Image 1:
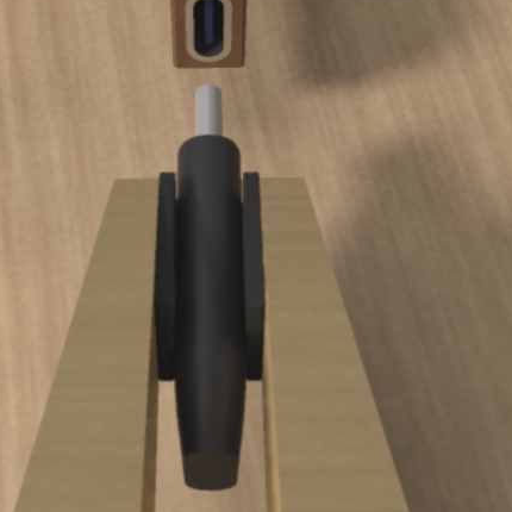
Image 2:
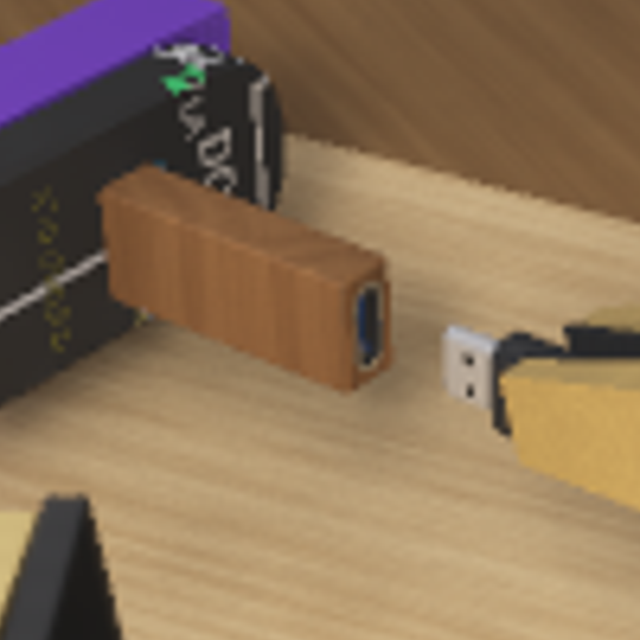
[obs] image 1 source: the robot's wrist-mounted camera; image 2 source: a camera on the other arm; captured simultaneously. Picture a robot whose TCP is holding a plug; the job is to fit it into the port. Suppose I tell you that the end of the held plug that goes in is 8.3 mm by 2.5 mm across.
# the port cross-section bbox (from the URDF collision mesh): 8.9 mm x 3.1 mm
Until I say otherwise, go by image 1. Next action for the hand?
It's lined up and straight, so guide it straight in.

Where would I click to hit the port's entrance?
(208, 27)

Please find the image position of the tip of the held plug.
(208, 110)

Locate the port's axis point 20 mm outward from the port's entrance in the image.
(209, 190)

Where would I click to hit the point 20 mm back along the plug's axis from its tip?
(209, 292)

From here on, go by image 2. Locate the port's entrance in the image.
(369, 326)

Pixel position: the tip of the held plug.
(451, 359)

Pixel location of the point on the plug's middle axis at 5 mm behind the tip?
(490, 375)

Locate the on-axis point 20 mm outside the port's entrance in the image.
(525, 389)

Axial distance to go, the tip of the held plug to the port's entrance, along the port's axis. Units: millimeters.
10.7 mm

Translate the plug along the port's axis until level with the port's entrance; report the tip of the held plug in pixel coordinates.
(368, 326)

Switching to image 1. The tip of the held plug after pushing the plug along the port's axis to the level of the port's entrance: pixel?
(208, 27)
